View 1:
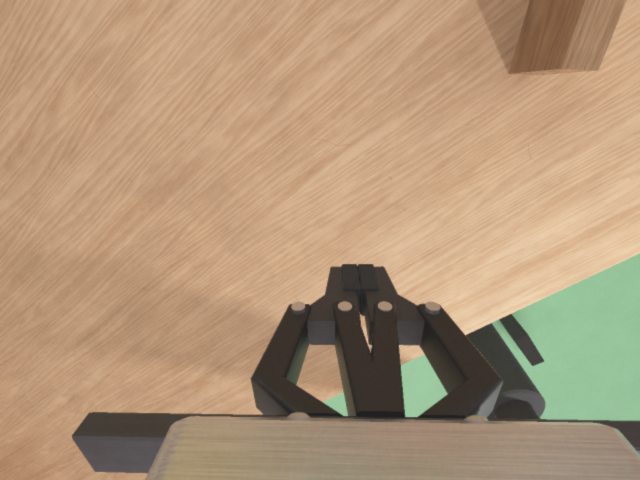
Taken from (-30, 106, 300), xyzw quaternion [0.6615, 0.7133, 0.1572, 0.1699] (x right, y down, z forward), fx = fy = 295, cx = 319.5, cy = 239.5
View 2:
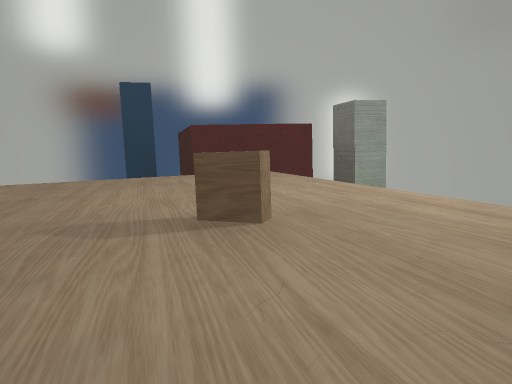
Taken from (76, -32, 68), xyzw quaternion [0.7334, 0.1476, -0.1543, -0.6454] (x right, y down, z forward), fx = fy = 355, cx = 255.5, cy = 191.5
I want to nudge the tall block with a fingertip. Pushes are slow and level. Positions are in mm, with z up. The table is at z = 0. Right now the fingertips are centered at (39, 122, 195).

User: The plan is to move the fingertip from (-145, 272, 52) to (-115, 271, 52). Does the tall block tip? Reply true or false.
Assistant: false
